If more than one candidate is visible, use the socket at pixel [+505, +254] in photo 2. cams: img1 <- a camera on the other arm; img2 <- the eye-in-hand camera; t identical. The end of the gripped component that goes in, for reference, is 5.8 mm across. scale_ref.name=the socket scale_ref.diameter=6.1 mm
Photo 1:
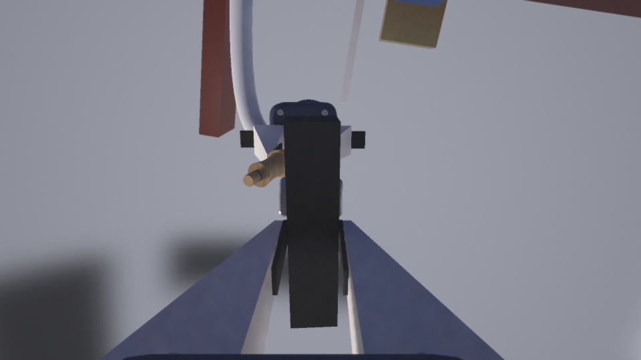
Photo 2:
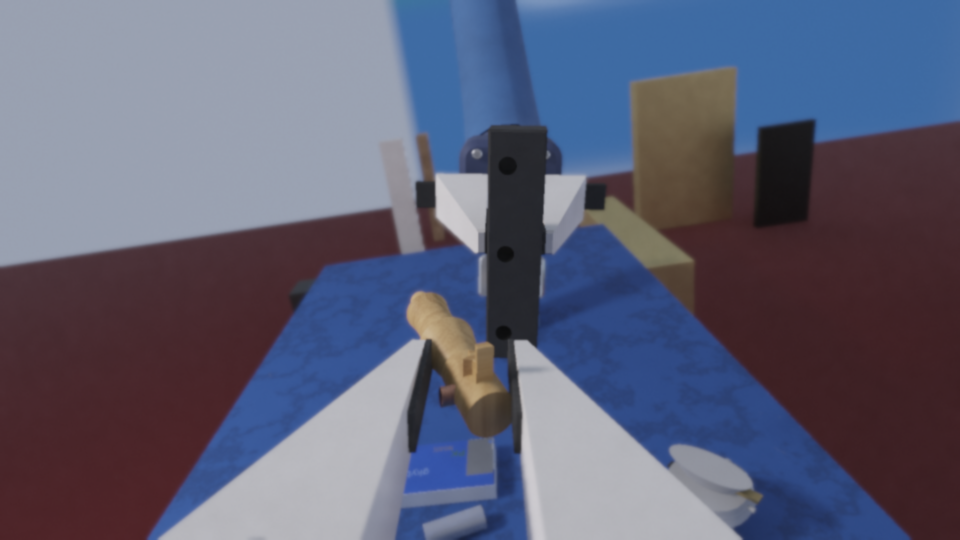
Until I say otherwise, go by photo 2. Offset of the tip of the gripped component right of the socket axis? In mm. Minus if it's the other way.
-22.2
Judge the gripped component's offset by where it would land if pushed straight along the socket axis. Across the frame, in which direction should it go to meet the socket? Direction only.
right
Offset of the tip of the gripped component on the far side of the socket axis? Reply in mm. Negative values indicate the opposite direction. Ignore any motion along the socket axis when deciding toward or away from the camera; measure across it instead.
15.7
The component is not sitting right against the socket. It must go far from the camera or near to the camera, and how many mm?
Near to the camera, by 15.7 mm.
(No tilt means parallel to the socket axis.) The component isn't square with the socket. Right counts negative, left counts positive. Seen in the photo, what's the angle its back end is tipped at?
-25°
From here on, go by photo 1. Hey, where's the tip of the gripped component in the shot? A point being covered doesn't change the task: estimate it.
(248, 180)
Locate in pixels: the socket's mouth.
(304, 216)
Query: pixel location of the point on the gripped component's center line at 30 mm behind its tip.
(279, 163)
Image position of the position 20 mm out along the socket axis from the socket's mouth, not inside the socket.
(304, 198)
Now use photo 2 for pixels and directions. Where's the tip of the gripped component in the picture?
(419, 299)
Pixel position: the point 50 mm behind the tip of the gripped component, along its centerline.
(473, 386)
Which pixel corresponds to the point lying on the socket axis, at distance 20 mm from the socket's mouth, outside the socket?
(502, 274)
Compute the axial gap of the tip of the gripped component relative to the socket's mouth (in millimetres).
22.4 mm
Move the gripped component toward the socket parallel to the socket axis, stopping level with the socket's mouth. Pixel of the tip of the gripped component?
(432, 274)
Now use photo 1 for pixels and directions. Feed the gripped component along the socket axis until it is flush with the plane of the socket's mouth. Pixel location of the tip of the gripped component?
(239, 198)
